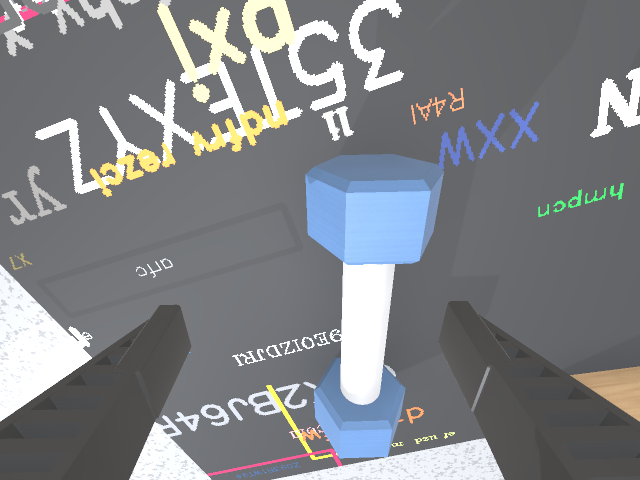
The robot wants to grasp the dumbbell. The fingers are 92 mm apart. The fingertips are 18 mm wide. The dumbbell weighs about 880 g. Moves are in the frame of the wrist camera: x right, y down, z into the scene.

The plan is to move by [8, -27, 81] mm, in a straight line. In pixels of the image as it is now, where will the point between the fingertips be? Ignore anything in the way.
[330, 246]

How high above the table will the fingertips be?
-22 mm

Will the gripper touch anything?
Yes

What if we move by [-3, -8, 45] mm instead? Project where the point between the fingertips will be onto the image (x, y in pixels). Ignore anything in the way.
[310, 284]

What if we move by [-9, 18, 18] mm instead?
[295, 354]

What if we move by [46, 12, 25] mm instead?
[420, 335]

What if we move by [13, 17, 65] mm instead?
[339, 322]

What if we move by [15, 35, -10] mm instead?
[361, 440]

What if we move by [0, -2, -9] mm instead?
[315, 325]
